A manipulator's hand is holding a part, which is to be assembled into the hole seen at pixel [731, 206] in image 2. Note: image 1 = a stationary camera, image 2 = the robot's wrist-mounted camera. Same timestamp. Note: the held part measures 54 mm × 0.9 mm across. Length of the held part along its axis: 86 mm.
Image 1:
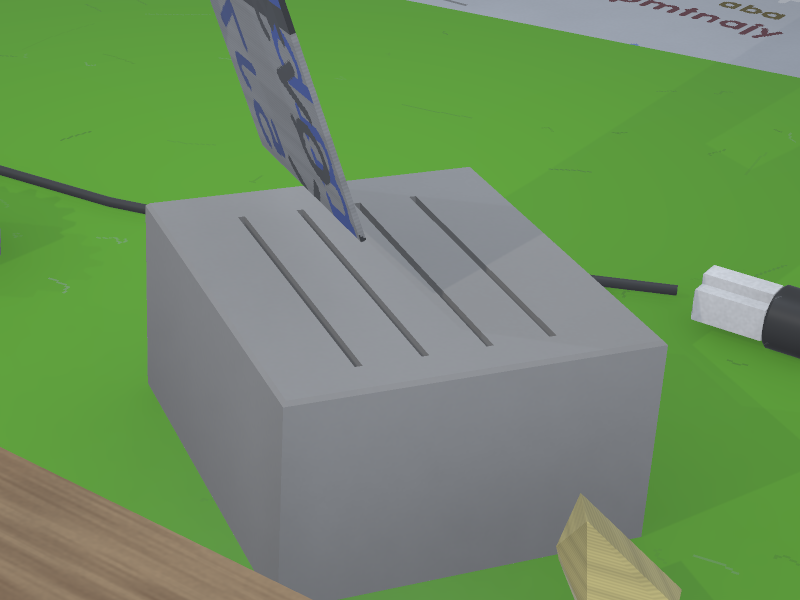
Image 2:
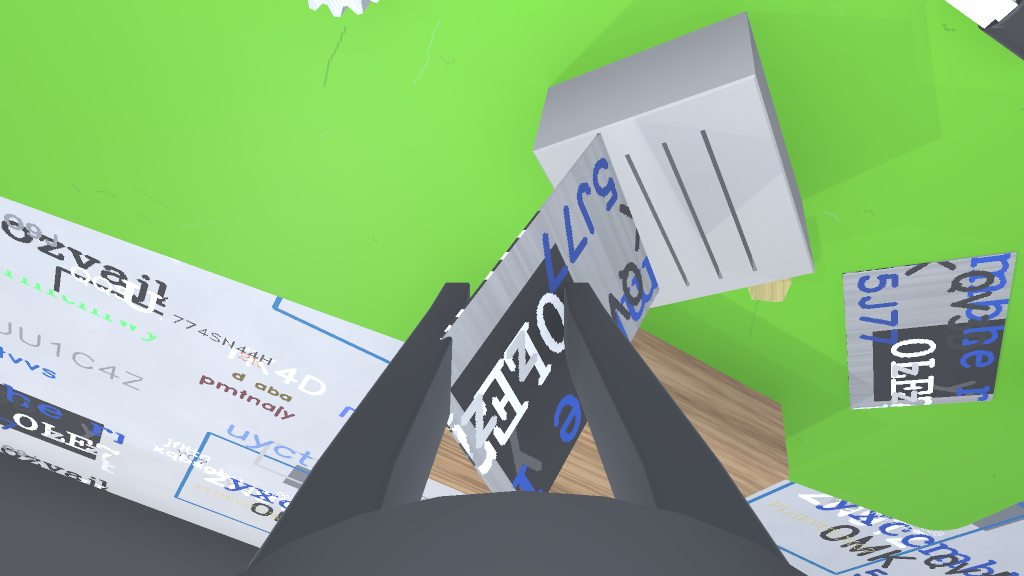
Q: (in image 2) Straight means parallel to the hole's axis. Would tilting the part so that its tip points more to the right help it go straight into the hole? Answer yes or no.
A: no

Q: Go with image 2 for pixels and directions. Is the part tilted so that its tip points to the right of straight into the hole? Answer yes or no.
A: yes

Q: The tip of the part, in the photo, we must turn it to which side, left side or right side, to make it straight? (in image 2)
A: left

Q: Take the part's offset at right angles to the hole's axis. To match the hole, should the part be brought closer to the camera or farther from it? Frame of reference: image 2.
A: Farther

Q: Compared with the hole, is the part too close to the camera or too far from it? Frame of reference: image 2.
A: Too close

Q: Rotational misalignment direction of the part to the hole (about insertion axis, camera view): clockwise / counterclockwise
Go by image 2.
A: clockwise

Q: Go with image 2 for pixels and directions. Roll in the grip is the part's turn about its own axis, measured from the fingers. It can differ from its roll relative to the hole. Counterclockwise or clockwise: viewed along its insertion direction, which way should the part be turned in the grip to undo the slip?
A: It should be turned clockwise in the grip.

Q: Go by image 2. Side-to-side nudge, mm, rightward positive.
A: 27 mm
